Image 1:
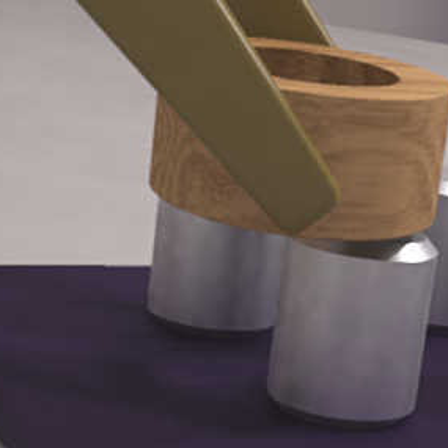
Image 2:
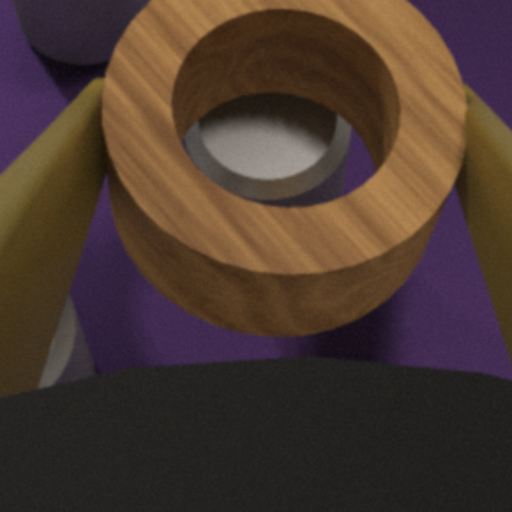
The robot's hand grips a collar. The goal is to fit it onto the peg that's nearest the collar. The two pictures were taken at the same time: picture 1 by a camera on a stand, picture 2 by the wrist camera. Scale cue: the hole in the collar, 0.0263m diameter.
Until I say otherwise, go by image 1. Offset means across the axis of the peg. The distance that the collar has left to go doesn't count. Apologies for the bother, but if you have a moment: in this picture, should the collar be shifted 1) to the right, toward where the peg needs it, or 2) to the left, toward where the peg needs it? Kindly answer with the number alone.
1
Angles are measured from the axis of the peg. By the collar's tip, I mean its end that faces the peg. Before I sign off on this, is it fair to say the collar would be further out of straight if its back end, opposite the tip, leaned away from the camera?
No
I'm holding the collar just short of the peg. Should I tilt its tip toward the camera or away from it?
Toward the camera.
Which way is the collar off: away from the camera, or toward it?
away
